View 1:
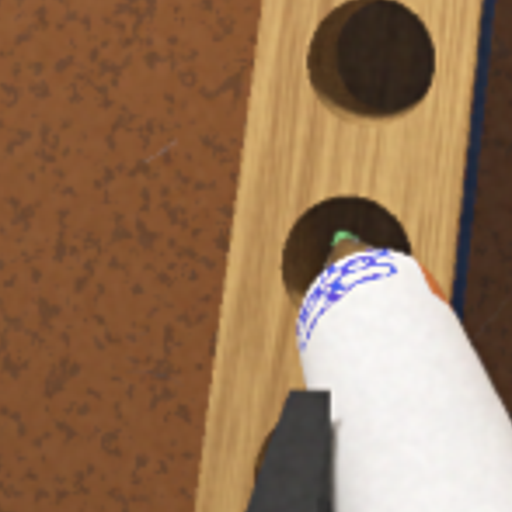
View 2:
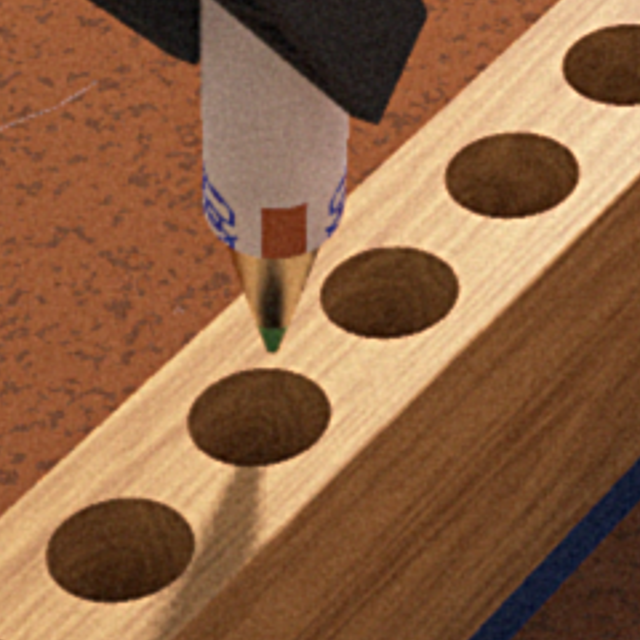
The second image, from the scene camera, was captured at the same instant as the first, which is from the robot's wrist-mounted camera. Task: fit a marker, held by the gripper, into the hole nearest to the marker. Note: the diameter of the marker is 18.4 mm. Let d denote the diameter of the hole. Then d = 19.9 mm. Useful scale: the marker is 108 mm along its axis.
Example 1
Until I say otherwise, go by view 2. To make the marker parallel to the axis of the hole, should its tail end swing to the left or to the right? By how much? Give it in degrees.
Left, 5°
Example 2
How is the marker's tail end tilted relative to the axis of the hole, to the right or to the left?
Right
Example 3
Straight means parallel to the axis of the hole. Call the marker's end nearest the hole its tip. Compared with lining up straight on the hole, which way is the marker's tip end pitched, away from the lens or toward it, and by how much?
Away from the lens, 15°
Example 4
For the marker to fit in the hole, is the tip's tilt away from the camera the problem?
Yes
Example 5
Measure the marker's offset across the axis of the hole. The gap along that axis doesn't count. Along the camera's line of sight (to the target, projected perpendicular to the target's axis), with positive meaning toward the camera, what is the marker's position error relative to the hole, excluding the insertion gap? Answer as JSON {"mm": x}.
{"mm": -4.1}
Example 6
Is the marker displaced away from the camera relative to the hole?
Yes
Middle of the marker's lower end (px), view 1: (341, 237)
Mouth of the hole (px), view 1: (347, 263)
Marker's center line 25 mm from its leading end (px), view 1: (363, 299)
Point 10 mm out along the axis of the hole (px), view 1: (340, 276)
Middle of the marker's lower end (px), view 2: (272, 348)
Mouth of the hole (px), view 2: (259, 416)
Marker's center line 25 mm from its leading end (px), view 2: (273, 243)
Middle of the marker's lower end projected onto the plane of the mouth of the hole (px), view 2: (278, 394)
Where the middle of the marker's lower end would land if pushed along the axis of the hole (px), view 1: (347, 228)
